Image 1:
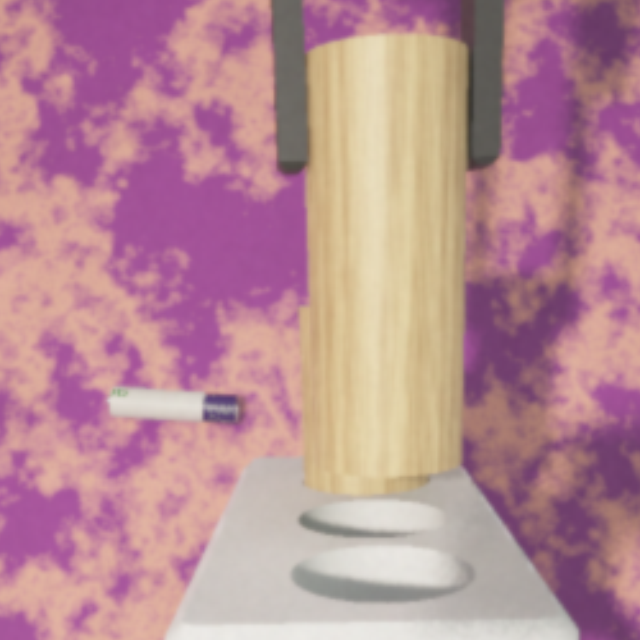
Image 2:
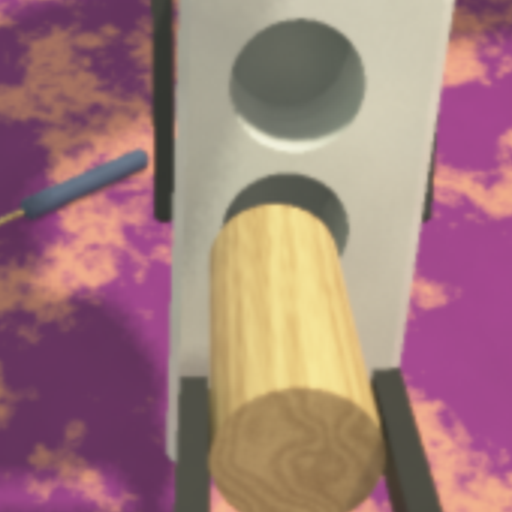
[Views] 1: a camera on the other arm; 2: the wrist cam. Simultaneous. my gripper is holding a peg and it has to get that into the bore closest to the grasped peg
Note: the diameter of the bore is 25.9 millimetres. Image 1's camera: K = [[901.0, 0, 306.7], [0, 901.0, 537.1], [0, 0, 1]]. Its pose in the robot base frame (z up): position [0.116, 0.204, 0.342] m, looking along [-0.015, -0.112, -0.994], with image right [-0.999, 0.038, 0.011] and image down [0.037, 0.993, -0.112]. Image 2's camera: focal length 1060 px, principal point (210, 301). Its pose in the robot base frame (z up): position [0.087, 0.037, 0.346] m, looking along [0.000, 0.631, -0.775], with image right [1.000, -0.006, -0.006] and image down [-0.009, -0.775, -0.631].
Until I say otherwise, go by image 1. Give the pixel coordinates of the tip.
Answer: (387, 461)
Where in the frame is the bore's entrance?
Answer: (372, 517)
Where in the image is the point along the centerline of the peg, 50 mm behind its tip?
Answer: (385, 148)
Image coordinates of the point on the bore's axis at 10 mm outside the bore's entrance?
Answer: (371, 460)
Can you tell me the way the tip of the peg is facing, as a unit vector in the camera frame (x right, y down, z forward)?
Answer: [0.03, 0.96, 0.27]
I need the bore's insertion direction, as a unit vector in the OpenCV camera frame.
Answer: [0.03, 0.96, 0.27]
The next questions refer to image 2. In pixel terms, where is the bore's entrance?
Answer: (285, 232)
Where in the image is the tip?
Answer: (273, 264)
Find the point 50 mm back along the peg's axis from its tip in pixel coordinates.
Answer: (290, 408)
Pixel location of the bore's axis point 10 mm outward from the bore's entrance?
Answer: (288, 254)
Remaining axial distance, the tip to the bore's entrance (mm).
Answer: 9 mm
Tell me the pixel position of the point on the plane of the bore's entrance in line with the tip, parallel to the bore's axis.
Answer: (270, 243)
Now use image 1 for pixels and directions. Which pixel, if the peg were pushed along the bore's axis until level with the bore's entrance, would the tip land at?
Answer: (387, 513)
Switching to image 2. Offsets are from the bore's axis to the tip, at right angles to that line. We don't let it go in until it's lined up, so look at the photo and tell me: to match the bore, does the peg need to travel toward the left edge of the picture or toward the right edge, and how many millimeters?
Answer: Toward the right edge, 3 mm
